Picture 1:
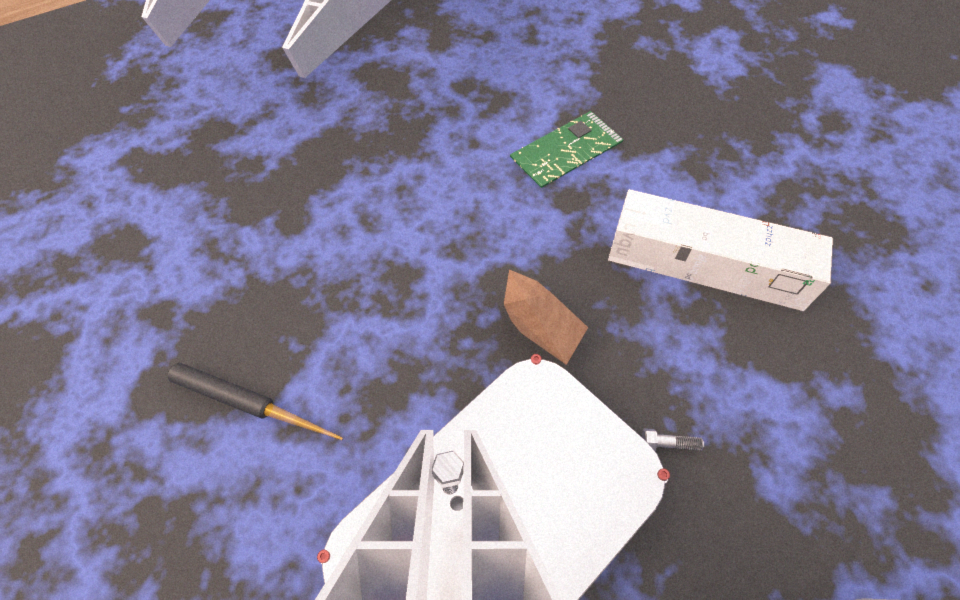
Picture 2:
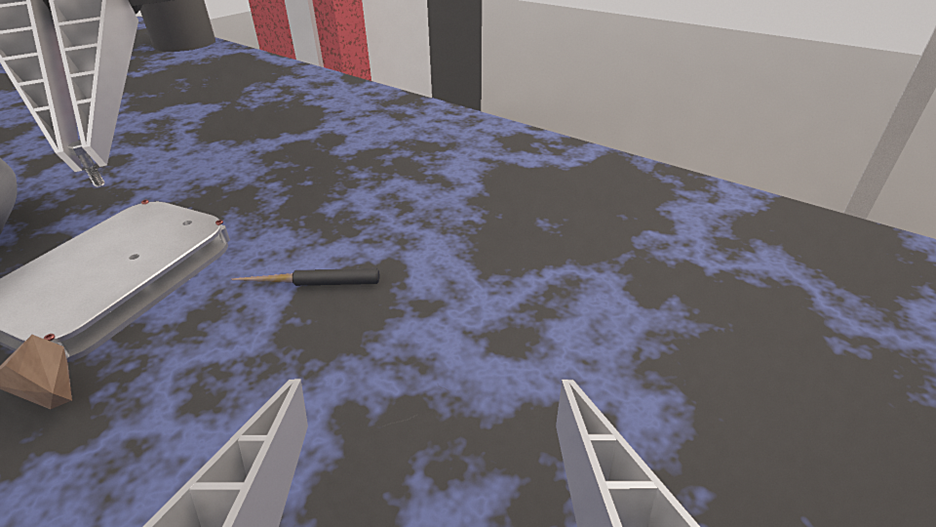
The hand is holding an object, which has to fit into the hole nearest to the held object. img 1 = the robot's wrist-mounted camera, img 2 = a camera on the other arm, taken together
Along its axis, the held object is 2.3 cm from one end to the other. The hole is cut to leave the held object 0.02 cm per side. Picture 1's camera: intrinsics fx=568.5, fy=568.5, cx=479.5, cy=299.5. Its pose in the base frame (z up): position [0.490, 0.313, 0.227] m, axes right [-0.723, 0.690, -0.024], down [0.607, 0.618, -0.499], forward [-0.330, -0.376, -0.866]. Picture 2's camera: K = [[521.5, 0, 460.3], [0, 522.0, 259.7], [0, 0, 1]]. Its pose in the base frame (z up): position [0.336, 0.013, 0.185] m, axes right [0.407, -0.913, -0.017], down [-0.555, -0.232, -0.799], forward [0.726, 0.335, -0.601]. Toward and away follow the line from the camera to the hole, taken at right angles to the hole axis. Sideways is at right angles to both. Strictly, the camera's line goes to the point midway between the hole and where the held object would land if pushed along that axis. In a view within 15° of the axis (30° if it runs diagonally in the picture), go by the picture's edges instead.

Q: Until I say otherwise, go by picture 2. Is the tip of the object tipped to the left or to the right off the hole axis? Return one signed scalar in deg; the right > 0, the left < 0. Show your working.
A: Tip at (99, 184)
20 mm back along its center line: (79, 148)
If it were straight, that would be at (81, 147)
The difference has a component of 2.2 px to the left
At about 2.42 px/mm, that's 2.2 / 2.42 = 0.9 mm
Its back end leans asin(0.9 / 20) = 3° that way, so its tip points to the right
So: 3

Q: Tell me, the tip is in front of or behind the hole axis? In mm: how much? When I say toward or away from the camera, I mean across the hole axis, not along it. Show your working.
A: Tip at (99, 184), hole at (134, 256)
Gap along the axis ≈ 43.7 mm
Pushed straight in, it lands at (133, 253)
Its miss has a component of 3.1 px away from the viewer
Scale that way ≈ 0.91 px/mm
Offset = 3.1 / 0.91 = 3.4 mm
So: Behind, 3.4 mm
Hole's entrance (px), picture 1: (457, 503)
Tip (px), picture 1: (449, 486)
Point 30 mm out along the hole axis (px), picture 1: (451, 484)
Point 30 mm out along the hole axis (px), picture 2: (111, 210)
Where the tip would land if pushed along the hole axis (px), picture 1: (458, 513)
